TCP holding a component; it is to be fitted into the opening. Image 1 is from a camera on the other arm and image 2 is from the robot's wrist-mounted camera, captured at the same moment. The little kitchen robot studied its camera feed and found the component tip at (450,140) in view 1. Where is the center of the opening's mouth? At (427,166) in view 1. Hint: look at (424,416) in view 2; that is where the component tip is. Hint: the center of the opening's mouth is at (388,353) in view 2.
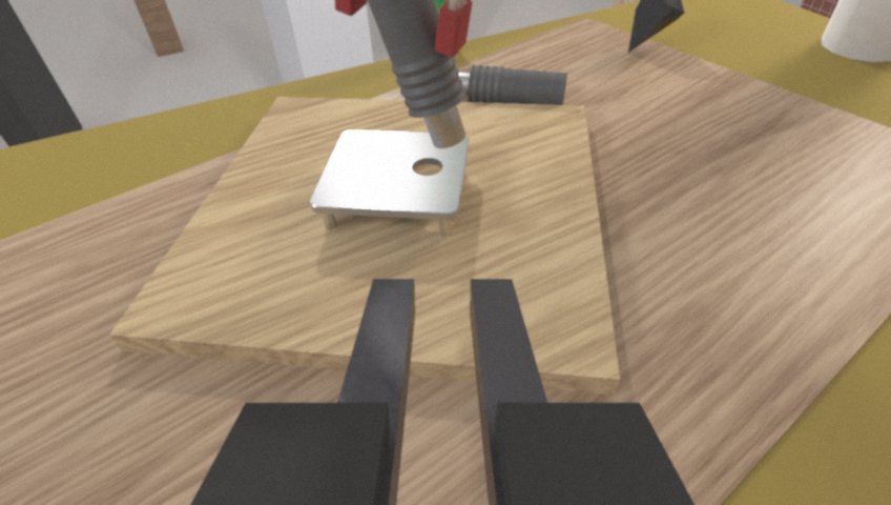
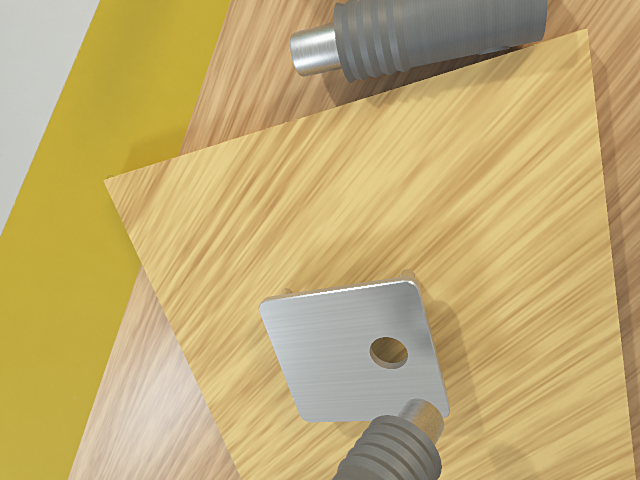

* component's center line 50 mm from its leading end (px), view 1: (403,6)
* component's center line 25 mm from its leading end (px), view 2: (387,475)
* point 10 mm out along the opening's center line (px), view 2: (384,371)
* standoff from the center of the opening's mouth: 19.9 mm
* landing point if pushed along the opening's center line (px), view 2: (427,374)
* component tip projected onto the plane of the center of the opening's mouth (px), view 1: (451,182)
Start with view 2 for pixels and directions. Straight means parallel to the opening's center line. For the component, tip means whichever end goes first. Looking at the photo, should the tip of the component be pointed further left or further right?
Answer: It should be pointed further left.
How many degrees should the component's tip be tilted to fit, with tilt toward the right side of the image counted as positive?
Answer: -19°
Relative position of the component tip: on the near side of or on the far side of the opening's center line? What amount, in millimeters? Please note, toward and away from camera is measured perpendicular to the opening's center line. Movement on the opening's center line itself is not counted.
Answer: far side, 5.5 mm
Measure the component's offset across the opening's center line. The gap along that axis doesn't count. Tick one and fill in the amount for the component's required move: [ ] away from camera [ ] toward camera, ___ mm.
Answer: Toward camera, 5.5 mm
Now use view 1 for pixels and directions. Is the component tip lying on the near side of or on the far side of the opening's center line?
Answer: near side
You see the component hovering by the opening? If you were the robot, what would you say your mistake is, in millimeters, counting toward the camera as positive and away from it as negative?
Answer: +11.9 mm
